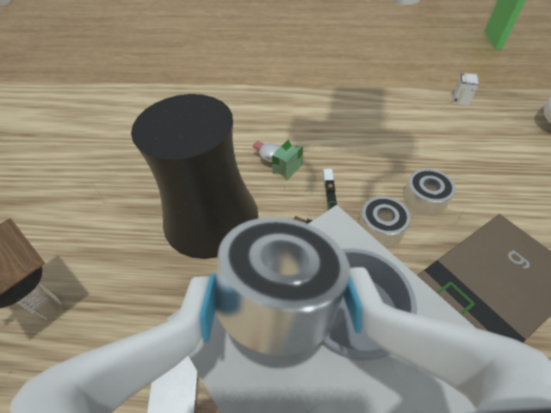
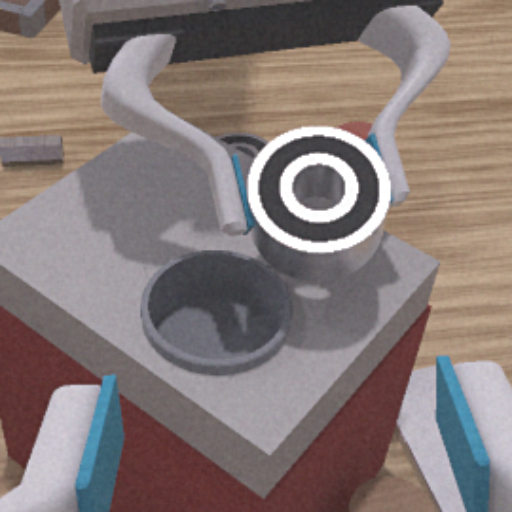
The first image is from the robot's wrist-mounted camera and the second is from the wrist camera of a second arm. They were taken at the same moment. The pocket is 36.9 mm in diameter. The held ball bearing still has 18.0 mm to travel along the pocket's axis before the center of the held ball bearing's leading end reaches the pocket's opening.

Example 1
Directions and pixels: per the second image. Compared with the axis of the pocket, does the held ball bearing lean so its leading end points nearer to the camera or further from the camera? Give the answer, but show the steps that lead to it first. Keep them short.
Leading end at [316, 219]
10 mm back along its center line: [317, 202]
If it were straight, that would be at [320, 191]
The difference has a component of 8.8 px nearer to the camera
At about 2.58 px/mm, that's 8.8 / 2.58 = 3.4 mm
Its back end leans asin(3.4 / 10) = 20° that way, so its leading end points further from the camera
Answer: Further
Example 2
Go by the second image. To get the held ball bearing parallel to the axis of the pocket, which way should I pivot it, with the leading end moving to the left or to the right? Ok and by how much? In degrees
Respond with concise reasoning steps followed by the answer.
Leading end at [316, 219]
10 mm back along its center line: [317, 202]
If it were straight, that would be at [320, 191]
The difference has a component of 2.1 px to the left
At about 3.83 px/mm, that's 2.1 / 3.83 = 0.5 mm
Its back end leans asin(0.5 / 10) = 3° that way, so its leading end points to the right
Answer: 3 deg left
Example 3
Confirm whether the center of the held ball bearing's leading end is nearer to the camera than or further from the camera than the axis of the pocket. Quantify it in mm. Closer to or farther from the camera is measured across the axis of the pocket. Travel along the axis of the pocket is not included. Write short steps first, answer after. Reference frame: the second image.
The second image: leading end at [316, 219], pocket at [217, 303]
The first image: leading end at [275, 300], pocket at [357, 297]
Let g be the gap along the axis, d the offset away from the second image's camera, and s the offset to the right in the second image
s ≈ 23.9 mm
In the second image it looks 24.0 mm out along the axis: 0.65 g + 0.76 d - 0.06 s = 24.0
In the first image it looks -10.5 mm out along the axis: 0.43 g - 0.9 d - 0.09 s = -10.5
Solving: g = 18.1 mm, d = 17.9 mm
Answer: 17.9 mm further
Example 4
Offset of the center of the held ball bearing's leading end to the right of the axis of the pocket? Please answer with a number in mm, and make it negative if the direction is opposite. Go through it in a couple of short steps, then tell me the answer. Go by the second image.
Leading end at [316, 219], pocket at [217, 303]
Gap along the axis ≈ 18.0 mm
Pushed straight in, it lands at [309, 264]
Its miss has a component of 86.9 px to the right
Scale that way ≈ 3.63 px/mm
Offset = 86.9 / 3.63 = 23.9 mm
Answer: 23.9
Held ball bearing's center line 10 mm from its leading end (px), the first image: [280, 277]
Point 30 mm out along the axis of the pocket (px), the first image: [373, 254]
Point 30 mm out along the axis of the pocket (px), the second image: [222, 224]
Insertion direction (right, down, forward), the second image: [-0.08, 0.73, 0.68]
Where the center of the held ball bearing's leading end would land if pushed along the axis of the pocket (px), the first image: [277, 321]
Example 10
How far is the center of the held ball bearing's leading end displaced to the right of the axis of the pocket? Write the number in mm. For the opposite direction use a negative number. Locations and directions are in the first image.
-26.1
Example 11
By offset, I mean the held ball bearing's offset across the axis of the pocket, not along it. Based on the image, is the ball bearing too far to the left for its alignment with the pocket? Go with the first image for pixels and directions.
Yes
